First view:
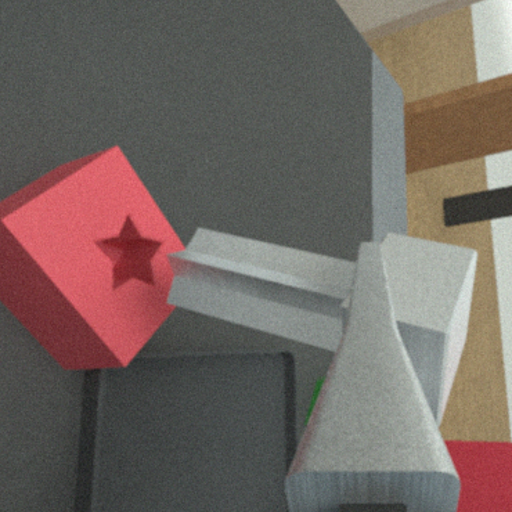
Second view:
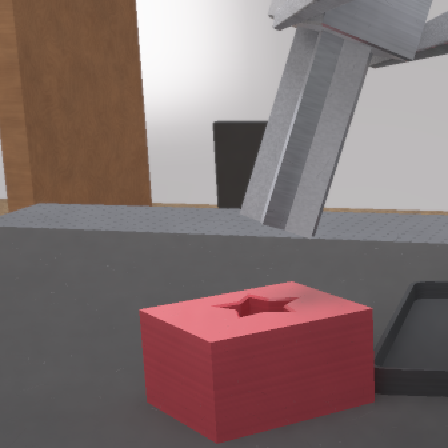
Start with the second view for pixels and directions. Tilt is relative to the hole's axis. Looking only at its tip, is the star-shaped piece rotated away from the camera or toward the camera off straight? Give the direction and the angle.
Toward the camera, 6°
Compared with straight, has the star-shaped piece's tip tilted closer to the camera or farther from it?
Closer to the camera.
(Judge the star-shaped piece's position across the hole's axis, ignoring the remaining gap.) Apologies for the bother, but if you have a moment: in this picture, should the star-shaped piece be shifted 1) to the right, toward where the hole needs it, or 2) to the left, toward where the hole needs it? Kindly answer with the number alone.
2
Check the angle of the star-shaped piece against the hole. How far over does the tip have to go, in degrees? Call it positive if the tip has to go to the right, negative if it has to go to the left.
+20°
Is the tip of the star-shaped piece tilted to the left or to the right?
The tip is tilted to the left.
